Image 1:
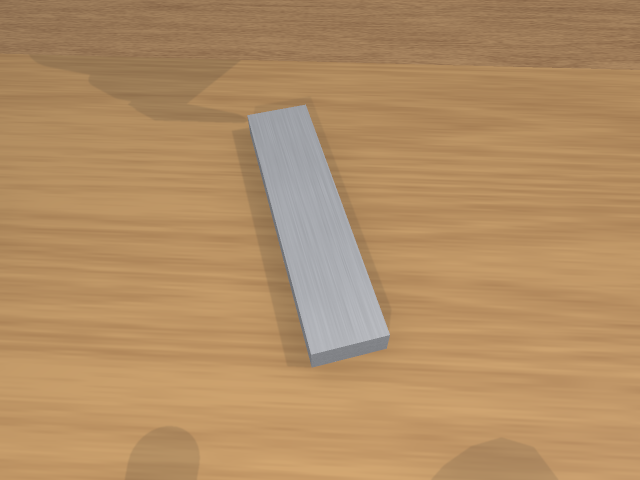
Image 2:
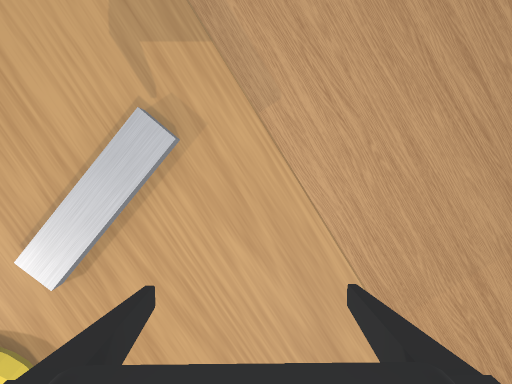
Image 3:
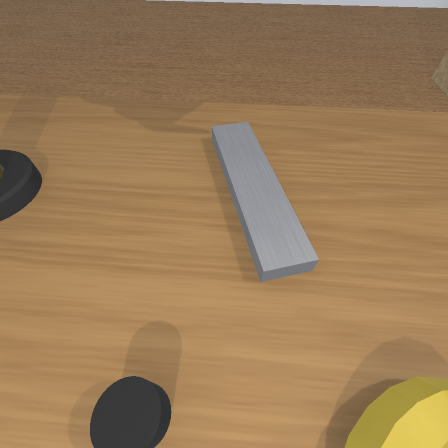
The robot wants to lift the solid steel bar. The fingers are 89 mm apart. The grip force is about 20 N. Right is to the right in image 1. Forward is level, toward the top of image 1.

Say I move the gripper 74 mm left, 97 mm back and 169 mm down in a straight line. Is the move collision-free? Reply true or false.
false
